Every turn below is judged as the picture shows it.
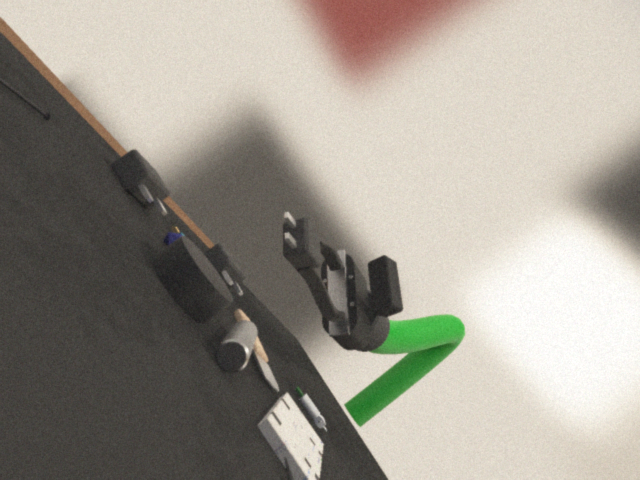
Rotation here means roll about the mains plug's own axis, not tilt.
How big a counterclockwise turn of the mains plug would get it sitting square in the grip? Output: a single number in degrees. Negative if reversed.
-2
